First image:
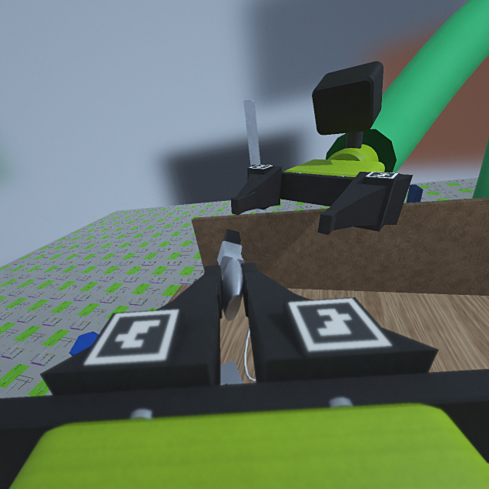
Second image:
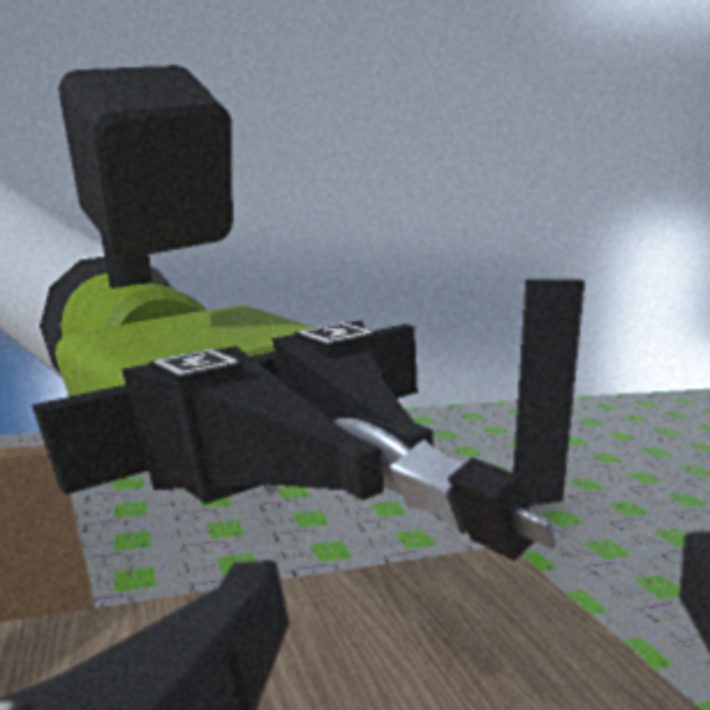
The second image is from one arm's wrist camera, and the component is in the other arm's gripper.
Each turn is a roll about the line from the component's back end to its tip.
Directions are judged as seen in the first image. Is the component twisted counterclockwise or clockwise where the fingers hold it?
Clockwise
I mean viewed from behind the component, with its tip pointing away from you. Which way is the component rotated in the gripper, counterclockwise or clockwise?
Clockwise
